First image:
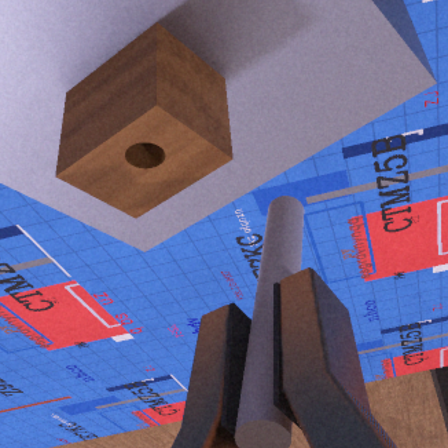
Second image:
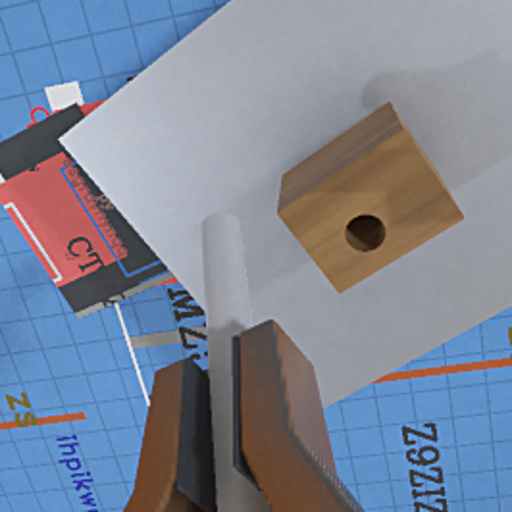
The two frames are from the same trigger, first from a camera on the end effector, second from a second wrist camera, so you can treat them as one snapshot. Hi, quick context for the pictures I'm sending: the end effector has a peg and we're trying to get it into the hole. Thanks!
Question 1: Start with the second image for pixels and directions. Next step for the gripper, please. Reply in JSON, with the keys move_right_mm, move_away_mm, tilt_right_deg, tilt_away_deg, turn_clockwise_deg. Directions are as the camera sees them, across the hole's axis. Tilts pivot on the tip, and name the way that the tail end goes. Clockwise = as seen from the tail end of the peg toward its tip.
{"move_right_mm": 37.9, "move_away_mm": 6.7, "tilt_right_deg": -11, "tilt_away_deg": -21, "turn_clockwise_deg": 0}
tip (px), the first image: (286, 211)
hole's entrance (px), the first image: (145, 155)
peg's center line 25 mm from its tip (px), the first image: (280, 267)
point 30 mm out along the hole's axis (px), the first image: (143, 246)
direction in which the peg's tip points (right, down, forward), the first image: [0.05, -0.50, 0.87]
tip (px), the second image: (220, 227)
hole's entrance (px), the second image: (365, 233)
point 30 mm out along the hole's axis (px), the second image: (374, 283)
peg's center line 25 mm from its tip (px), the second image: (227, 305)
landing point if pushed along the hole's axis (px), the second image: (228, 202)
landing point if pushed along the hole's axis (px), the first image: (278, 161)
